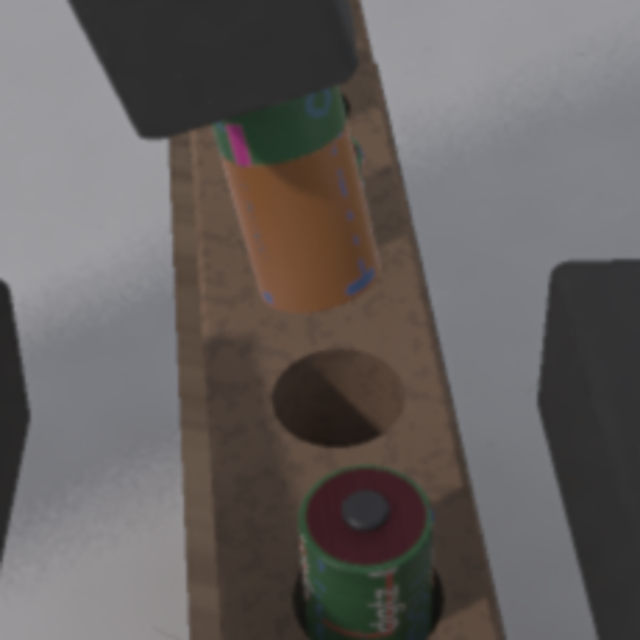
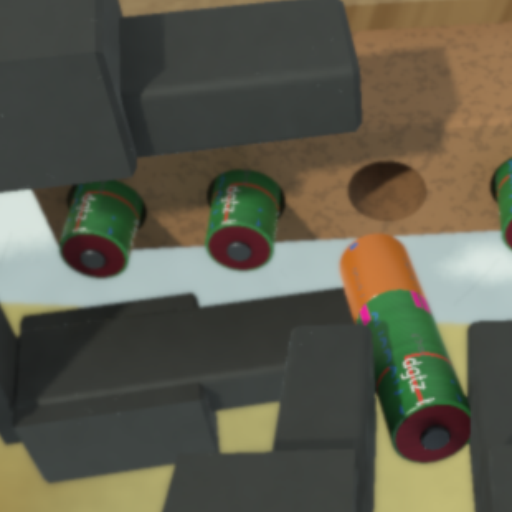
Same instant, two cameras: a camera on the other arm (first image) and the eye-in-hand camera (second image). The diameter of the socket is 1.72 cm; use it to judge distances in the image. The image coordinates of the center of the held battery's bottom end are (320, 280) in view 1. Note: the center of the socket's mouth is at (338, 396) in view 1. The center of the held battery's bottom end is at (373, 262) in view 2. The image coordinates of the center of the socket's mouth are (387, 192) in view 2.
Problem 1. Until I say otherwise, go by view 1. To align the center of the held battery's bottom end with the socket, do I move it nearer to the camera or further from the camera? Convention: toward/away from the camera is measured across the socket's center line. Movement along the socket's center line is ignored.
further
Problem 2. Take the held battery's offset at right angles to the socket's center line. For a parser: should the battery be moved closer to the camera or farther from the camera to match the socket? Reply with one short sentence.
It should be moved farther from the camera.
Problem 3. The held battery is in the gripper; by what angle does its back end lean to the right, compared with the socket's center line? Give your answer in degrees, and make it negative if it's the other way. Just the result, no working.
-10
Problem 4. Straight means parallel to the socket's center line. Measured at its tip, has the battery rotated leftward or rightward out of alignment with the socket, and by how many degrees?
Rightward, 10°
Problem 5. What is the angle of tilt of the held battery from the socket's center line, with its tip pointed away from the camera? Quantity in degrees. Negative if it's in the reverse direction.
-13
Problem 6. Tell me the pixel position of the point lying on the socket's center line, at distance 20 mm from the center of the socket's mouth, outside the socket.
(333, 283)
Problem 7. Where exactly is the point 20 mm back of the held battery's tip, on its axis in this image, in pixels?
(280, 127)
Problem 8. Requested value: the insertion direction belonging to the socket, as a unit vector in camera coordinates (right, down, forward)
[0.07, 0.70, 0.71]
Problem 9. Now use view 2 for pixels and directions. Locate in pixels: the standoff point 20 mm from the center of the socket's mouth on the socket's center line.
(386, 257)
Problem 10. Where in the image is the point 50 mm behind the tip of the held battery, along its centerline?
(434, 434)
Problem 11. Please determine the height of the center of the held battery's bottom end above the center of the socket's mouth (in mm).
23.0 mm
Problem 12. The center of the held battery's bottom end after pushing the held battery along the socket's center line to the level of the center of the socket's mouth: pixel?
(375, 187)
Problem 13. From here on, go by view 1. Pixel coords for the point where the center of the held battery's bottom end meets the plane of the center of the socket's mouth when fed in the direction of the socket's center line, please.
(328, 412)
